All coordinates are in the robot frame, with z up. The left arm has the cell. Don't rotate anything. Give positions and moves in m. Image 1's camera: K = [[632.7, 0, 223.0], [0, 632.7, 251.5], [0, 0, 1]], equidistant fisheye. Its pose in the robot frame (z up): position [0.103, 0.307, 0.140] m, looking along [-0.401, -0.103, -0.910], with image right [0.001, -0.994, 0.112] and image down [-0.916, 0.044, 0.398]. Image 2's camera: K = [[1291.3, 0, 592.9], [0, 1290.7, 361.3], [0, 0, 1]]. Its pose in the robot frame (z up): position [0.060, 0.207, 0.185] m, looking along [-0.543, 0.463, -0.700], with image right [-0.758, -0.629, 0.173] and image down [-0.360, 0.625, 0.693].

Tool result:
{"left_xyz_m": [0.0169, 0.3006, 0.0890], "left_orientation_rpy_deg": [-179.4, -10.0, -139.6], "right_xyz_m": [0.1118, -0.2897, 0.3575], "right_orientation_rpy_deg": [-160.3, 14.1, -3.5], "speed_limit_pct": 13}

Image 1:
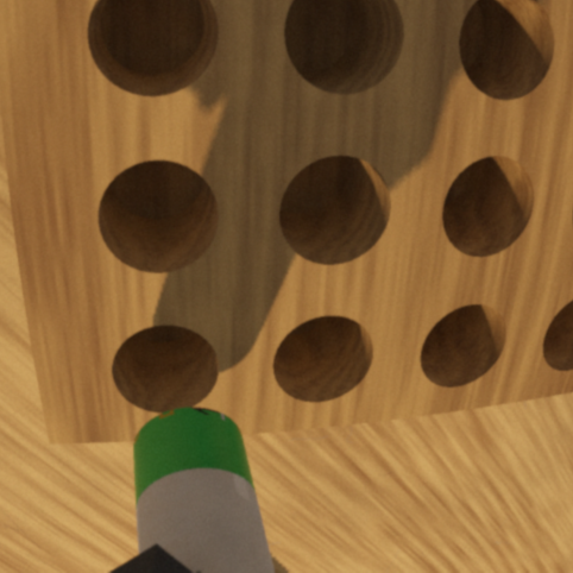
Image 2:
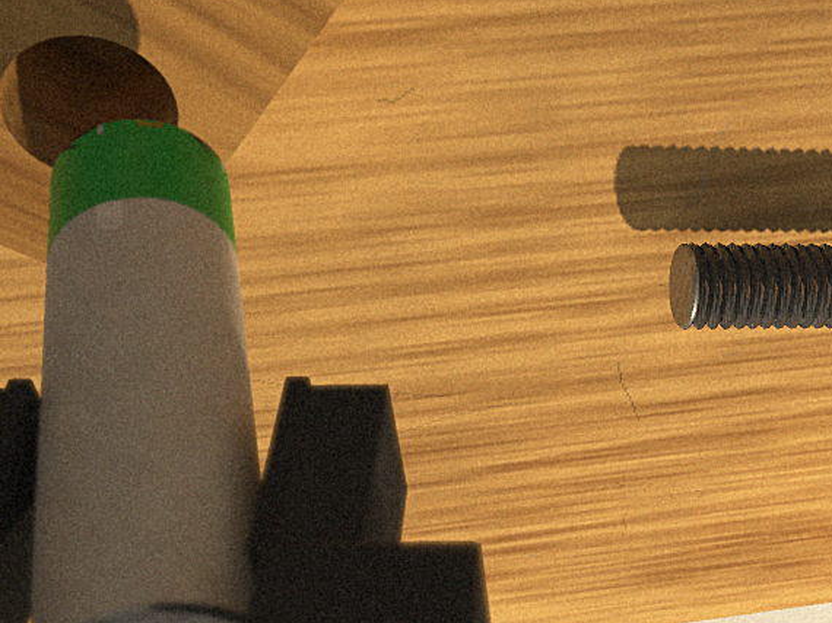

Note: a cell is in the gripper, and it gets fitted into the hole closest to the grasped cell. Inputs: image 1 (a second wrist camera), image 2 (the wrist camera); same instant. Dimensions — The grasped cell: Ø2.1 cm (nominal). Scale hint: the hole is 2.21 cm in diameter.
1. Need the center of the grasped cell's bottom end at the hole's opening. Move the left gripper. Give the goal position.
[0.0236, 0.3040, 0.0729]
